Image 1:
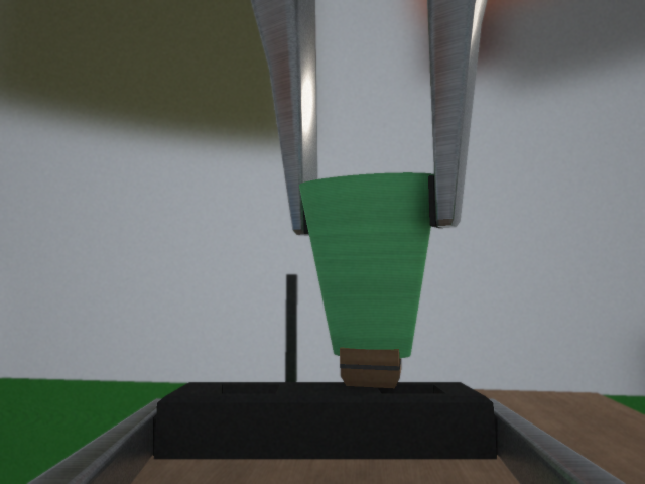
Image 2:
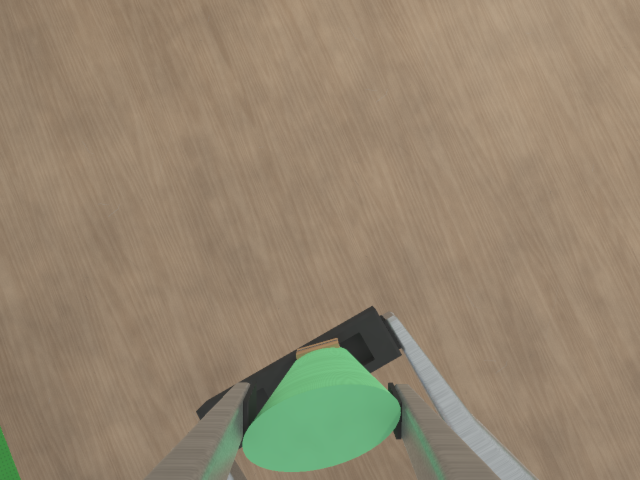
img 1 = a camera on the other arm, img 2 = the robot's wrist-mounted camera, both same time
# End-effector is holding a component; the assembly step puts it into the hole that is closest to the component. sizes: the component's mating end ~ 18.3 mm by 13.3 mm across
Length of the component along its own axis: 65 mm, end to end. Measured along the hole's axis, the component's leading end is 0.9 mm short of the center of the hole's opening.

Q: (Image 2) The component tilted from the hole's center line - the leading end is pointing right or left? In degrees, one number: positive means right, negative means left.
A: -2
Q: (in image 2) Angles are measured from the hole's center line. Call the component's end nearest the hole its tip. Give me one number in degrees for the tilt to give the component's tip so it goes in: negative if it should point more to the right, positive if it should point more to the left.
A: -2°
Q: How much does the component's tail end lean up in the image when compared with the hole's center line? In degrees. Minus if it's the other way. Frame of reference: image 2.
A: -6
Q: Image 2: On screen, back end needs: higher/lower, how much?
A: Higher, 6°
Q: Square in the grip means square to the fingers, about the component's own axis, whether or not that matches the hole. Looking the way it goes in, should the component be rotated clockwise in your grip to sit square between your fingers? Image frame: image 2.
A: Yes
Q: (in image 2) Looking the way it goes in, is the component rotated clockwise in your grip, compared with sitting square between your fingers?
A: No
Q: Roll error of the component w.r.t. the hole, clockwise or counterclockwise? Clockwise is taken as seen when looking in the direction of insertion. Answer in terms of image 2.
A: clockwise
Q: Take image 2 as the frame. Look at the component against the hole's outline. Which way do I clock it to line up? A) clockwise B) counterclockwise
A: B
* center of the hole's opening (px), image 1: (409, 389)
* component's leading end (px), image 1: (372, 382)
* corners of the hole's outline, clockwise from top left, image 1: (375, 384), (433, 384), (446, 393), (381, 393)
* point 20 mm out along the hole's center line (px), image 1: (406, 322)
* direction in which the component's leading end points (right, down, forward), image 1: [0.02, 1.00, -0.05]
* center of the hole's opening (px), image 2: (348, 356)
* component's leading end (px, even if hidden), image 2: (321, 355)
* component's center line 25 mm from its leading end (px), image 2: (321, 376)
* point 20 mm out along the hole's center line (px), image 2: (350, 366)
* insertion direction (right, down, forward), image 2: [0.04, 0.08, 1.00]
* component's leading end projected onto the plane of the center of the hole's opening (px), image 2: (321, 355)
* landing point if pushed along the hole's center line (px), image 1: (372, 384)
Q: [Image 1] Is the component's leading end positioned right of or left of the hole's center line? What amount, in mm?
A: 11 mm left
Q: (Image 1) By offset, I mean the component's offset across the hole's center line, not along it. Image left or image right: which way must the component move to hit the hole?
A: Image right
